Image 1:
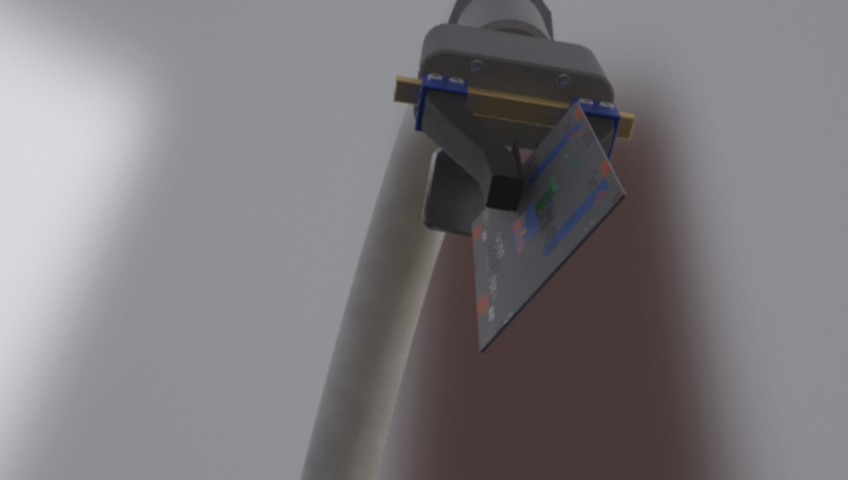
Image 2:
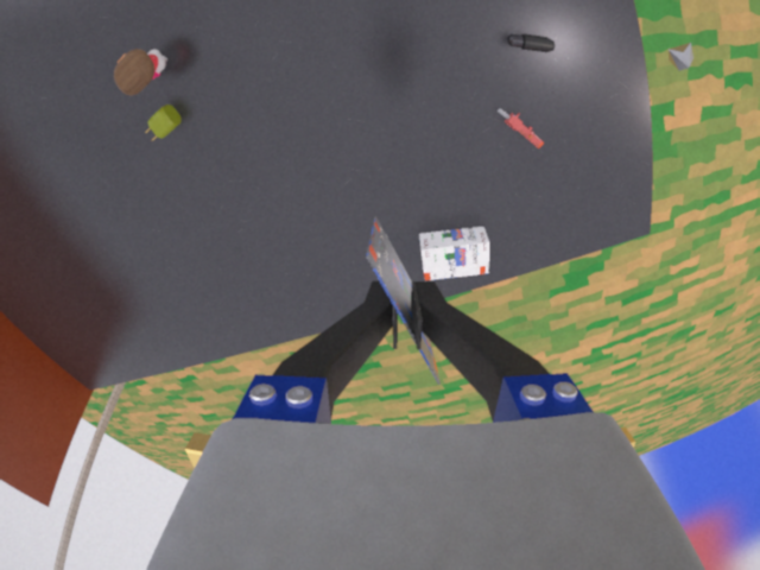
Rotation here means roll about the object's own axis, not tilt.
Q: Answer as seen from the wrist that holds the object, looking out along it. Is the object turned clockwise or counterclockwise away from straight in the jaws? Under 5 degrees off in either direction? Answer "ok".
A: Counterclockwise

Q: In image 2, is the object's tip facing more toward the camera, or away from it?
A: Away

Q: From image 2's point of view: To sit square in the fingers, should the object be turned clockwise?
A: Yes

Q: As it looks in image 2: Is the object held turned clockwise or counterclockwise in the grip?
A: Counterclockwise
